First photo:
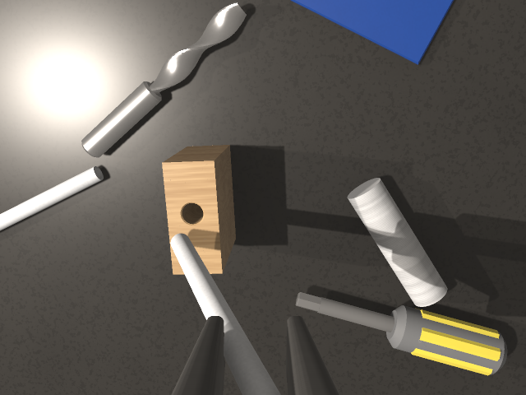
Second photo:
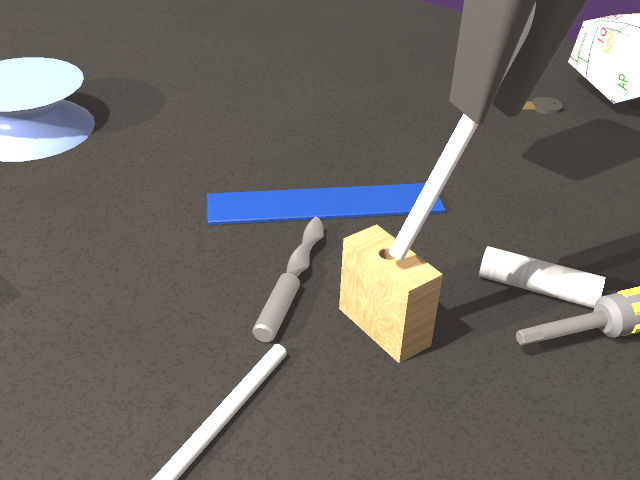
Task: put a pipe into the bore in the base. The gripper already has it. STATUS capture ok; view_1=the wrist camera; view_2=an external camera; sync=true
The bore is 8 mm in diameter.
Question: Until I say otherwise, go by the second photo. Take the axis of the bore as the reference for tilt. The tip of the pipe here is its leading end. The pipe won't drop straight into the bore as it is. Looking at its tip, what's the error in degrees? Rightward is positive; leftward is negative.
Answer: -20°
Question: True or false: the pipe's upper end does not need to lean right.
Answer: true
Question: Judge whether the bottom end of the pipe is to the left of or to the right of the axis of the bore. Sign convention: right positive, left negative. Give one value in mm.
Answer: 3.4
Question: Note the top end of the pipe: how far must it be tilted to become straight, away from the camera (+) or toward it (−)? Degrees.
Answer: -14°
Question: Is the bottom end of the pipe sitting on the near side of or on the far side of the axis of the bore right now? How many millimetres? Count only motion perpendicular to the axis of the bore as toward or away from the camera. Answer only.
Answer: 8.8 mm to the near side
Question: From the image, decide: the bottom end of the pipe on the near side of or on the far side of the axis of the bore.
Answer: Near side
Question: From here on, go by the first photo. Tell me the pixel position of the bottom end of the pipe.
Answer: (180, 242)
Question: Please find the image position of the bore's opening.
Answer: (192, 213)
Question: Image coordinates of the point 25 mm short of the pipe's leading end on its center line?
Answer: (195, 271)
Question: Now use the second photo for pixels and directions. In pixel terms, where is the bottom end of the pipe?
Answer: (396, 255)
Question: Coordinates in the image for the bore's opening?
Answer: (388, 253)
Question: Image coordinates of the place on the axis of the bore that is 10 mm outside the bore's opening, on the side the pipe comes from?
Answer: (390, 234)
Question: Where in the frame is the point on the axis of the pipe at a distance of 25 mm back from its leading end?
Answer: (424, 204)
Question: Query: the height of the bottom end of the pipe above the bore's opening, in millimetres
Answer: 6.3
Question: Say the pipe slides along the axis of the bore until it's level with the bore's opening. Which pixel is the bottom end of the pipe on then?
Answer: (395, 267)
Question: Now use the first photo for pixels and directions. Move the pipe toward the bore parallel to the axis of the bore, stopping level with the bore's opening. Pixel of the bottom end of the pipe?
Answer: (184, 236)
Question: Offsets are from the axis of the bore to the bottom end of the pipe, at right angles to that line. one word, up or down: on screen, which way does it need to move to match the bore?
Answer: up
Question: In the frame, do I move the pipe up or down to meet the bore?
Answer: up
